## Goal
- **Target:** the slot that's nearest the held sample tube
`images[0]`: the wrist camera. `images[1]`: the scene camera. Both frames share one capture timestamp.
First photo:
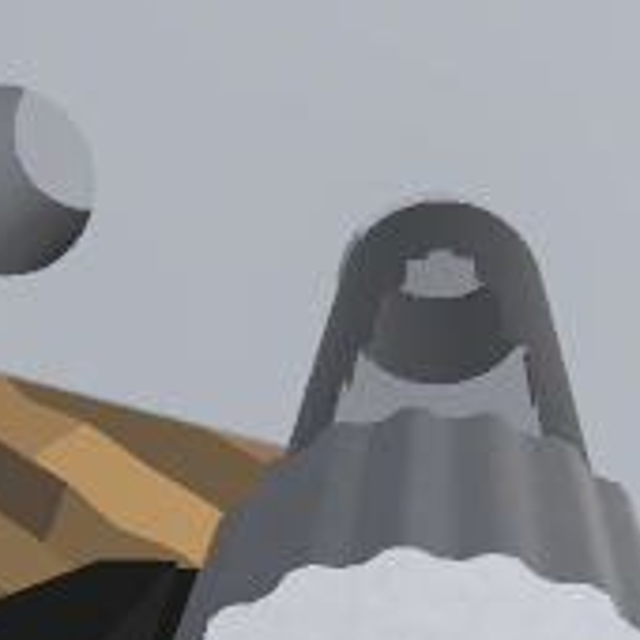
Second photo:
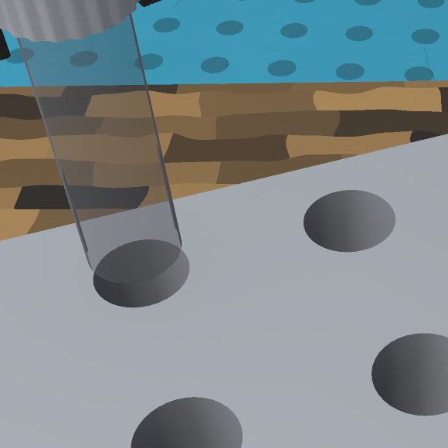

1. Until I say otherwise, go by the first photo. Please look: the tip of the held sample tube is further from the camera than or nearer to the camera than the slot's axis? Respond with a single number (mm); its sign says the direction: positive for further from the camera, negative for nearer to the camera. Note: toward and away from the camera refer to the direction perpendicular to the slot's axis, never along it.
-1.5
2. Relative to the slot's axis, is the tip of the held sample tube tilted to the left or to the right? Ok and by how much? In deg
0°
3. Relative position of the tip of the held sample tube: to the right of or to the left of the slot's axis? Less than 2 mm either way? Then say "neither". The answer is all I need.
neither
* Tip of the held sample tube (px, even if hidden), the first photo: (441, 297)
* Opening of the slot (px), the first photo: (436, 291)
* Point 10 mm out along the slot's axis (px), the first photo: (435, 321)
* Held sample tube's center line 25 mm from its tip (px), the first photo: (439, 394)
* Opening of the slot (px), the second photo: (141, 272)
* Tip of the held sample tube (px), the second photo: (135, 252)
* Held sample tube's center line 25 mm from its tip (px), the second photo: (109, 156)
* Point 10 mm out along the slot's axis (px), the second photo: (132, 237)
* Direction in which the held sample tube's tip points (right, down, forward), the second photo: [0.03, 0.69, 0.72]
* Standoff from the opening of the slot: 7.2 mm
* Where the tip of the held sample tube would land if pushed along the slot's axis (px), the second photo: (142, 277)
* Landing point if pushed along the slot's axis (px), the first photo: (442, 277)
